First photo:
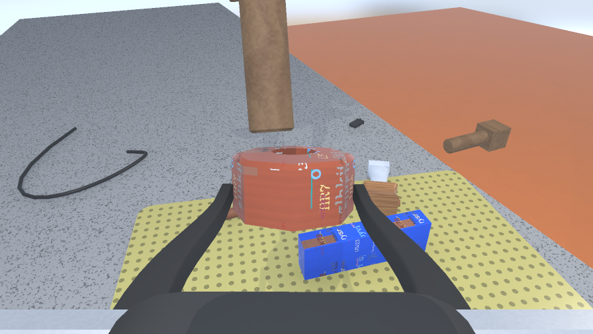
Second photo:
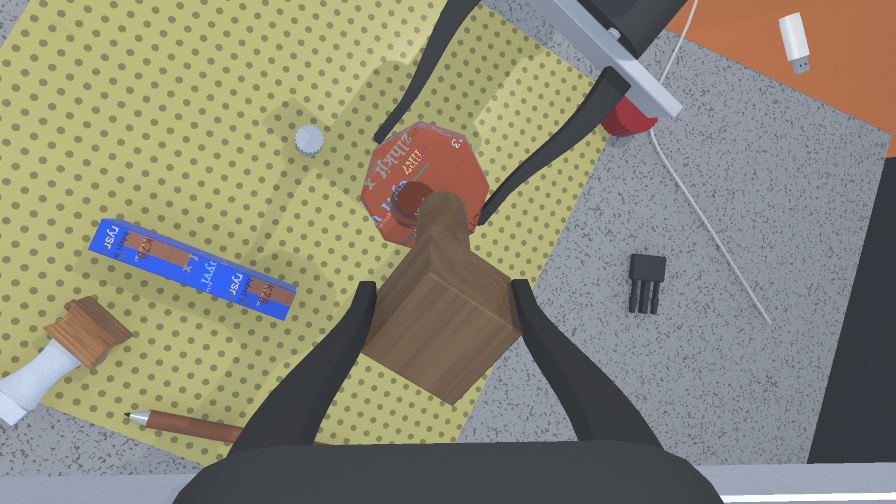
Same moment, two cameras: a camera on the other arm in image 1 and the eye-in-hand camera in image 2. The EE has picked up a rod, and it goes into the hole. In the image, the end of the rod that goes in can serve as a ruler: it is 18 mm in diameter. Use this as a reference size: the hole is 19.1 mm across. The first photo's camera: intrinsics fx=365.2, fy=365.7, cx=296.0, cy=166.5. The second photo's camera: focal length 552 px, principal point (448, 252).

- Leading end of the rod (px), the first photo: (271, 131)
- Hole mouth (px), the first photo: (293, 151)
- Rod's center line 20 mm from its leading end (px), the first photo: (268, 81)
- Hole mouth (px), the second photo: (414, 205)
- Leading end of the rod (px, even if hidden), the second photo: (442, 212)
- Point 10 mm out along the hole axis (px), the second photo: (412, 212)
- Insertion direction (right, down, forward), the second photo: [-0.01, -0.33, 0.95]
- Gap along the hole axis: 8.7 mm
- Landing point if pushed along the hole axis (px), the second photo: (442, 207)
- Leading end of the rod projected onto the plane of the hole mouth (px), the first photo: (272, 153)
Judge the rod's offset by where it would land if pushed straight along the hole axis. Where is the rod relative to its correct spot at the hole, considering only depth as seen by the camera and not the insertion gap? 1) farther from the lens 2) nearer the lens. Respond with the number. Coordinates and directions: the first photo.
2
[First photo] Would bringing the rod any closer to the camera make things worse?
Yes
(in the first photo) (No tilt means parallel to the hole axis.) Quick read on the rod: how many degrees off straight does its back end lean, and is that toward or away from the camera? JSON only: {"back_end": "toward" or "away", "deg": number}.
{"back_end": "away", "deg": 6}
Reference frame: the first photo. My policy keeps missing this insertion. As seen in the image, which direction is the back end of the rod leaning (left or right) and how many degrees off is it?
Left, 4 degrees
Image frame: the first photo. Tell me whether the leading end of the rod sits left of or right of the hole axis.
Left
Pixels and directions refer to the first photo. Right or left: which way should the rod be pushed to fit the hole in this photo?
It should be pushed to the right.
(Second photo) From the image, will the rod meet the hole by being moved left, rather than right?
Yes
